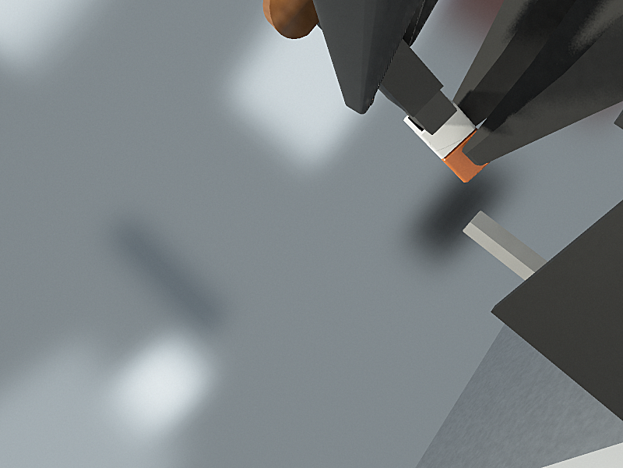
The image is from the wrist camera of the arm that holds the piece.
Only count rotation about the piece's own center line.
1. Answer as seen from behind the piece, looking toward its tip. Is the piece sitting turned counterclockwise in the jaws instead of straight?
no
